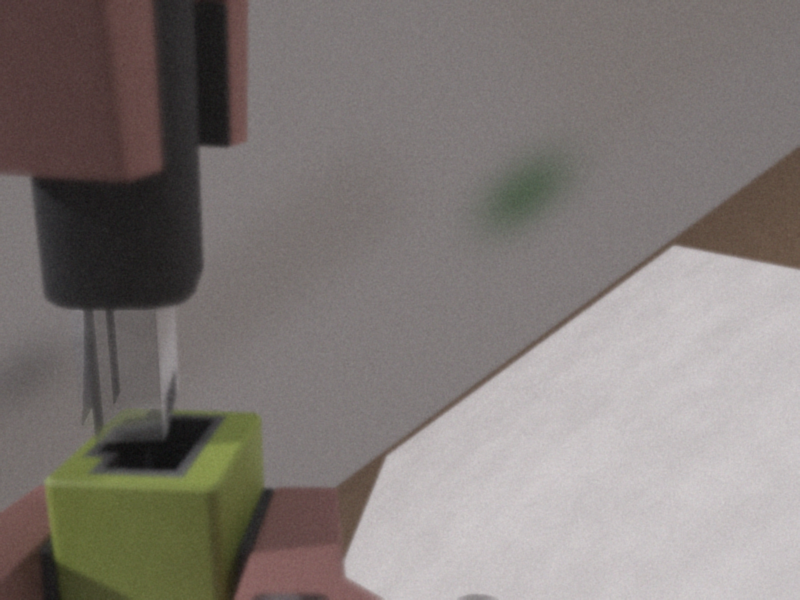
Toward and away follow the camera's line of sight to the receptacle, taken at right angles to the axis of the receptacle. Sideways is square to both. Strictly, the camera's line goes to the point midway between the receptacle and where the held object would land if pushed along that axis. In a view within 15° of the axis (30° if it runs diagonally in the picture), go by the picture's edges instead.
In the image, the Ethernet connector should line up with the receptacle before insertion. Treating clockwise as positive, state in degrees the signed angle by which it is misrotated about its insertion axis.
-13°

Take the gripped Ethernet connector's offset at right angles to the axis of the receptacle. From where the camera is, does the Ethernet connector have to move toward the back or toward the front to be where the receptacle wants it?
front

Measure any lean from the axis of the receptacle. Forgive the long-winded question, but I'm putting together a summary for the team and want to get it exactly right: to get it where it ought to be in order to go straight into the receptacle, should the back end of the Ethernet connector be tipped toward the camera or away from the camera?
Away

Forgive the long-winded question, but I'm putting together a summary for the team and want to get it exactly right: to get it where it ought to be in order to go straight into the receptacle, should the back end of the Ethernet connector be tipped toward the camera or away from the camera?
Away

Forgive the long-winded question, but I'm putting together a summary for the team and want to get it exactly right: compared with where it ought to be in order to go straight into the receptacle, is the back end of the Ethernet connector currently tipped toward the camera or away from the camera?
Toward

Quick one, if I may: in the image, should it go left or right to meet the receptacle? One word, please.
right

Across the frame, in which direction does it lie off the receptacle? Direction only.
left

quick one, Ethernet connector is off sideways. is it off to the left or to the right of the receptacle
to the left
